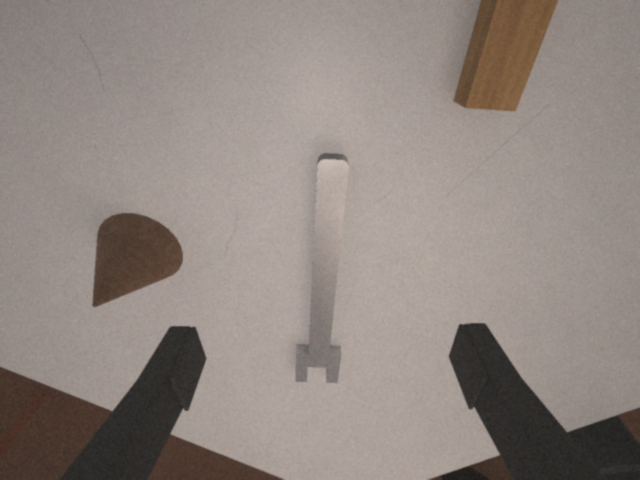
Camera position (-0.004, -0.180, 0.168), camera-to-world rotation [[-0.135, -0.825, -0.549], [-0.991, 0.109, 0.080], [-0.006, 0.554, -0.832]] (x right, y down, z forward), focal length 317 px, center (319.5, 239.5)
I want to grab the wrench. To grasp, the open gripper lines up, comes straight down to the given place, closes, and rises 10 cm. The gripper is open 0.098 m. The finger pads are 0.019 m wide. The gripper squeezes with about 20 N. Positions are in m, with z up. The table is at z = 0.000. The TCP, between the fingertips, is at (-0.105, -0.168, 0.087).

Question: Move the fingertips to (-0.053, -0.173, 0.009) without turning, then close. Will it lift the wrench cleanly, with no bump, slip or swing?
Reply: No
